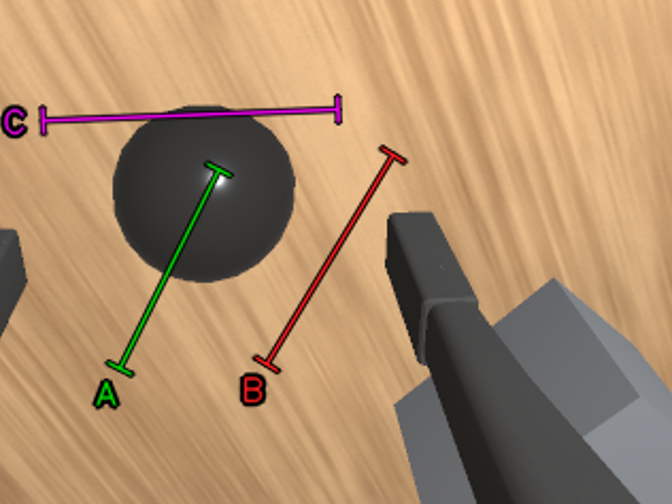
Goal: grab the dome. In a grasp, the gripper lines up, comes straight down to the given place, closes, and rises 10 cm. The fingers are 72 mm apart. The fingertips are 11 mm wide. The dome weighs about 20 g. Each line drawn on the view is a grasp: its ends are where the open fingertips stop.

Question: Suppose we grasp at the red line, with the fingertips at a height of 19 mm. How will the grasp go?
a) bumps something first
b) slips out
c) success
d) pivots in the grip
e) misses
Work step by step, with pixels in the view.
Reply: Open fingertips: [266, 364] and [393, 155]
Way in: clear.
Between the pads: nothing. They close 12 mm to the side of it.
Answer: e
